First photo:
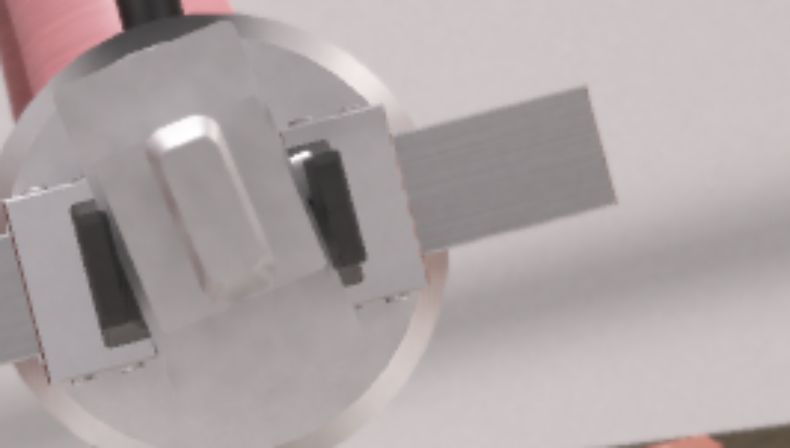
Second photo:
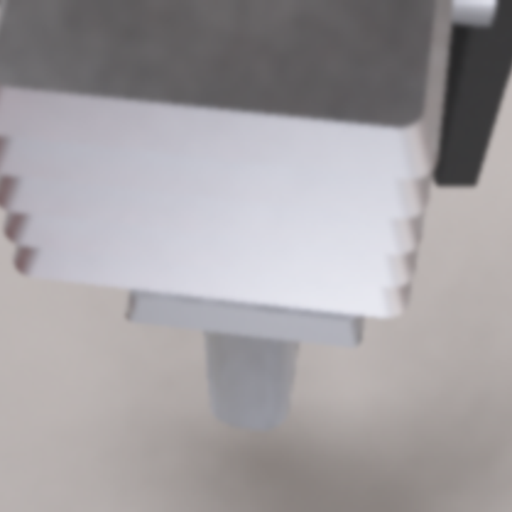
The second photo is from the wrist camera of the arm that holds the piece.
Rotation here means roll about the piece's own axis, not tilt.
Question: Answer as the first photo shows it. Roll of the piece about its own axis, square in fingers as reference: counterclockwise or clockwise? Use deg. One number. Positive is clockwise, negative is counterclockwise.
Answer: -8.1
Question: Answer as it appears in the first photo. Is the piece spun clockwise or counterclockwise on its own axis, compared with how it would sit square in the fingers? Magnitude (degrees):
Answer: Counterclockwise, 8.1 degrees
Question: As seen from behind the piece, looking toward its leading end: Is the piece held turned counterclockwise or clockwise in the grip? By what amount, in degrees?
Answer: Clockwise, 8.1 degrees
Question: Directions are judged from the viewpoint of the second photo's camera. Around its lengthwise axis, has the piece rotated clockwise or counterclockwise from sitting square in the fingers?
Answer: Clockwise
